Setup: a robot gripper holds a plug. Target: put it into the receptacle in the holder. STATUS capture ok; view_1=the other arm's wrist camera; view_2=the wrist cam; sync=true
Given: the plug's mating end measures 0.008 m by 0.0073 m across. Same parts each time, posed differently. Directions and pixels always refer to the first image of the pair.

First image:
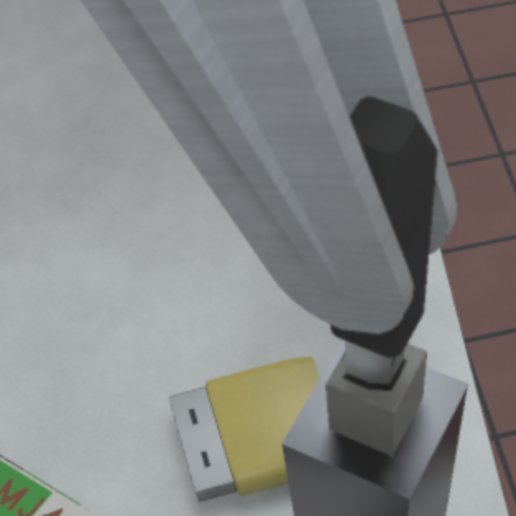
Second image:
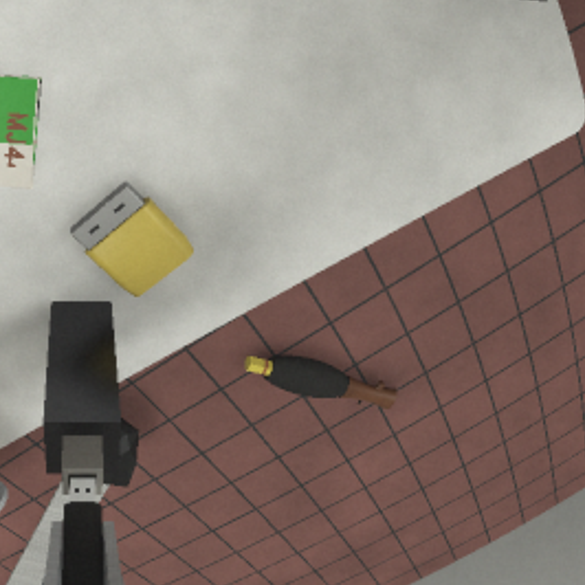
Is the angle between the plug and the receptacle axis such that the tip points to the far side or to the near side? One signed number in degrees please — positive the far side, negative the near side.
0
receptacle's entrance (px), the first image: (376,366)

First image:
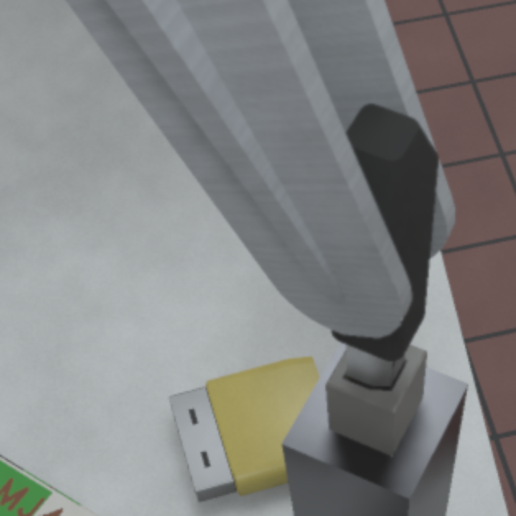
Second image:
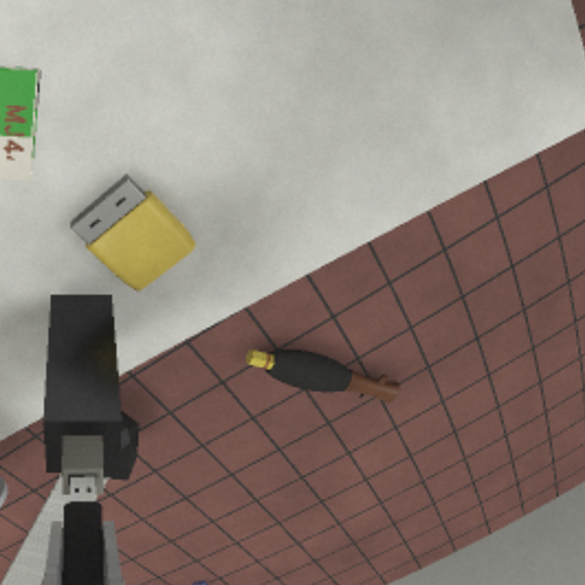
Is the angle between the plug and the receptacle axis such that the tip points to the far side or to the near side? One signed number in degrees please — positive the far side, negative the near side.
0
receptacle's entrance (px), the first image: (376,366)

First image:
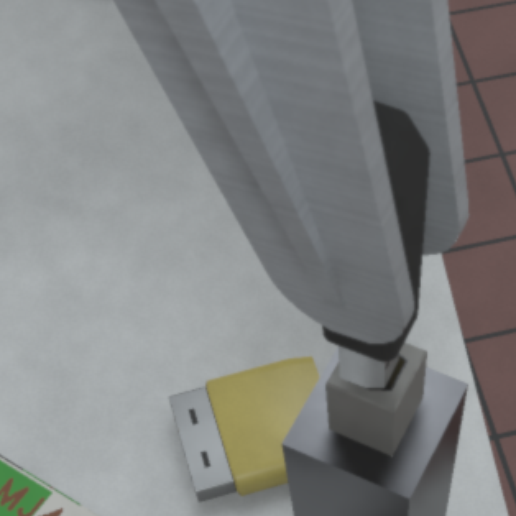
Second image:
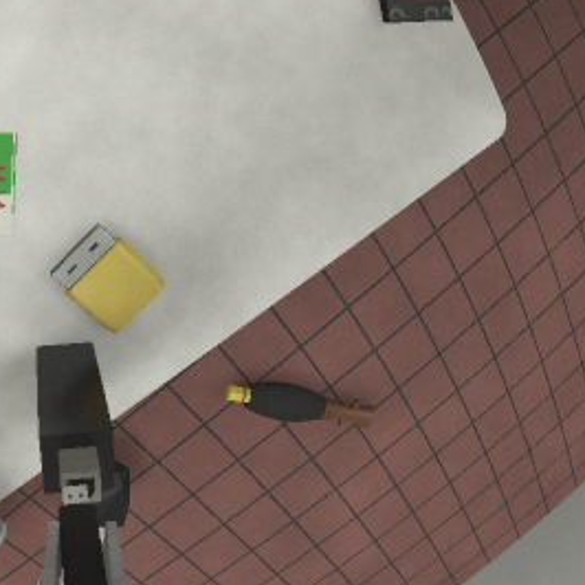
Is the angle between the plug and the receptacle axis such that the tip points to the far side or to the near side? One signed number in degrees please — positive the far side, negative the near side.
0
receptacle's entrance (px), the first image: (376,366)
